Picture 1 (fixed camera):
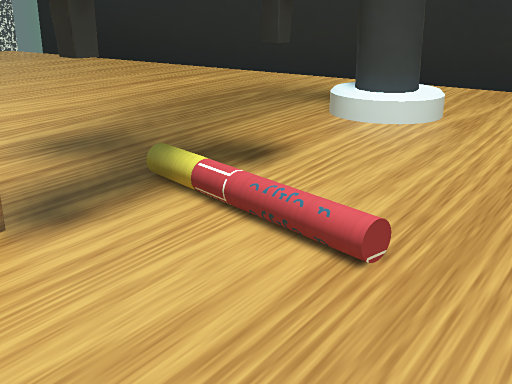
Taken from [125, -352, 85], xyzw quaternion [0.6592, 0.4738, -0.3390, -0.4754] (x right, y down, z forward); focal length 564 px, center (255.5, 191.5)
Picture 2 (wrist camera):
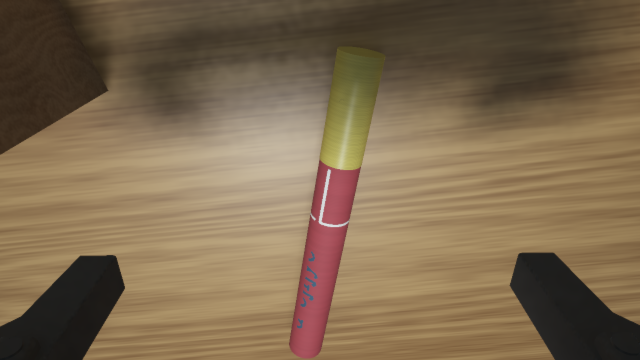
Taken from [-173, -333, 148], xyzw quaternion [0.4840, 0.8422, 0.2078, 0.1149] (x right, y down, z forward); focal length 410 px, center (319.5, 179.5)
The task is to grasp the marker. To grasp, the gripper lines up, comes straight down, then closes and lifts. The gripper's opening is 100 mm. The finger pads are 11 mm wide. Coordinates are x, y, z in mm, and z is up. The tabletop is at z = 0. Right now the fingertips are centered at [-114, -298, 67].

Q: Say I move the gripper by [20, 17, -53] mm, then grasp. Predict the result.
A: It slips out of the fingers as they lift.

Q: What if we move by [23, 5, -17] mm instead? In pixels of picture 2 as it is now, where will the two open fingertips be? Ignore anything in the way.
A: [137, 292] and [452, 290]

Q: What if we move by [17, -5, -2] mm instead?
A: [87, 303] and [453, 301]
